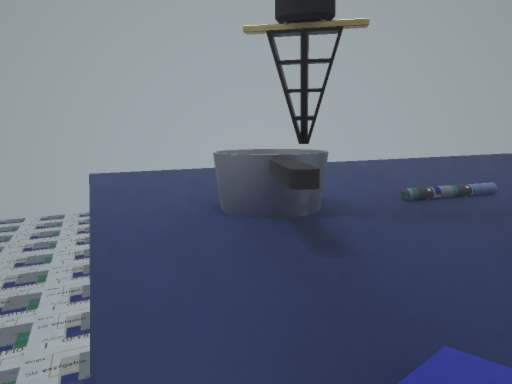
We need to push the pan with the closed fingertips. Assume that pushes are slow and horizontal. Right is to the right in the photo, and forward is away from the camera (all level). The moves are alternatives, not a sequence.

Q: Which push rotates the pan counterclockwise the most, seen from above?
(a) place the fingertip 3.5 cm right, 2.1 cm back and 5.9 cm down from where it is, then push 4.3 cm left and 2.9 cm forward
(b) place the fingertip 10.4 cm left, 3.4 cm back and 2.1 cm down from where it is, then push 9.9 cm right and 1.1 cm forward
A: (b)
